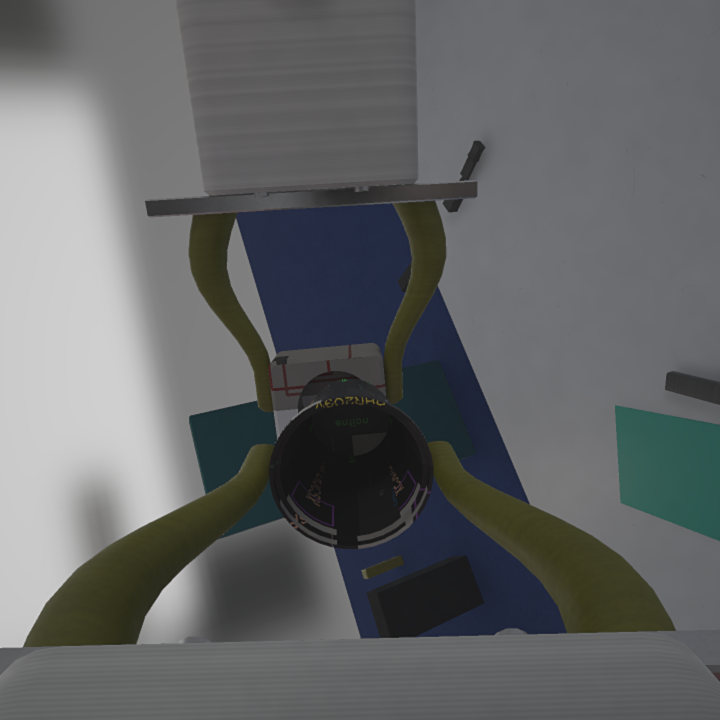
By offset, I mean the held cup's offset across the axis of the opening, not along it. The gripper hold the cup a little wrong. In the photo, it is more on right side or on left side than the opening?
Right side
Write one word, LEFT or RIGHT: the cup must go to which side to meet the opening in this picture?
LEFT
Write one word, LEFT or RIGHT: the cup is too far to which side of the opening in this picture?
RIGHT
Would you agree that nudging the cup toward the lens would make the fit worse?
Yes
